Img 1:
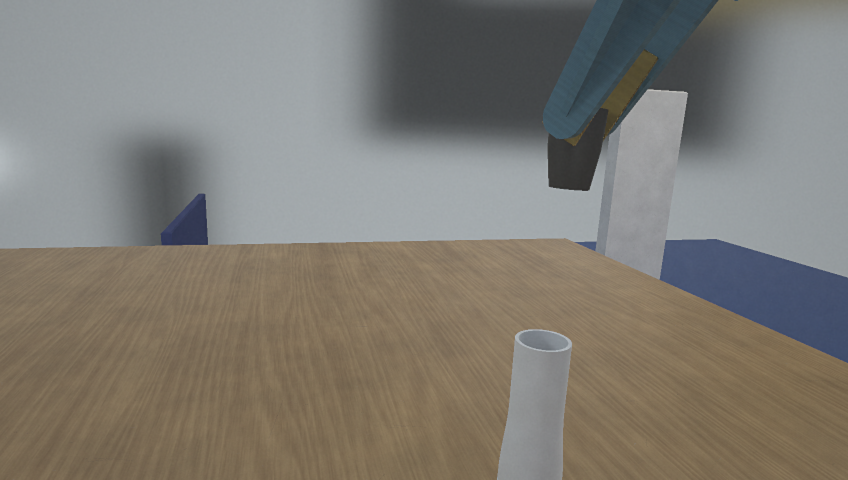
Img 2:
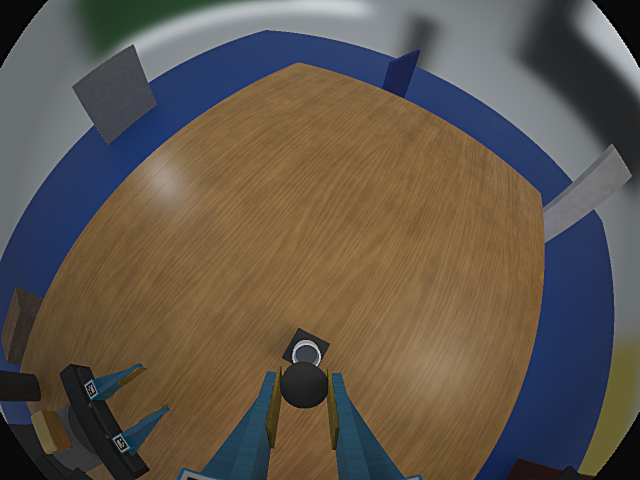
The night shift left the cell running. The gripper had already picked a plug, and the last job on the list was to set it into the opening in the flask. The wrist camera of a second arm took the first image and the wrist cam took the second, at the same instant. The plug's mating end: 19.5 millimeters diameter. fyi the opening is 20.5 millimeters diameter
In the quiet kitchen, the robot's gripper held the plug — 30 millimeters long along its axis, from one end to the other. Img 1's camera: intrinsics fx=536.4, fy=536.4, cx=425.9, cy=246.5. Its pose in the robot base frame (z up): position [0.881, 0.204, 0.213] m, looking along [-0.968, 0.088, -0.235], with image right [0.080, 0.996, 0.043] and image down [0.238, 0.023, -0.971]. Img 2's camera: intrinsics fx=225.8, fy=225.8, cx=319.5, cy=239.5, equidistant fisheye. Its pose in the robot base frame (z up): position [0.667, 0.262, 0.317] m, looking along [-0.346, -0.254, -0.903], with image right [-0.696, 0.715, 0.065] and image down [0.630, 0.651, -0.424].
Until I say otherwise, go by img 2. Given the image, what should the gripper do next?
Swing the plug's rear end 3 deg to the left, pivoting on its tip. Shift the plug 3.0 mm to the right and 5.7 mm toward the top of the picture. Then slide it straight in.

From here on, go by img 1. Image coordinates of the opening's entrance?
[543, 340]

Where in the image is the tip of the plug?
[568, 188]

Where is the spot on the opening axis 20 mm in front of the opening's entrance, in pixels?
[547, 294]

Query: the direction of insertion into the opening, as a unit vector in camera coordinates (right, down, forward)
[-0.04, 0.97, 0.23]

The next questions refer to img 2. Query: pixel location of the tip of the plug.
[301, 375]

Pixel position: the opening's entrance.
[306, 356]

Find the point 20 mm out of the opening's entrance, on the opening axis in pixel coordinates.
[306, 358]

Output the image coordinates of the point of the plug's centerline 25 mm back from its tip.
[304, 384]

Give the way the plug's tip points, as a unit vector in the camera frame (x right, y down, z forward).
[-0.11, 0.42, 0.90]

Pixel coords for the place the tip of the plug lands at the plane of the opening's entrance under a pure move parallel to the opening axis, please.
[302, 363]

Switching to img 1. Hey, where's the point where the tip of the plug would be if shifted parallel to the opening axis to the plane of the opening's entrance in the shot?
[552, 346]
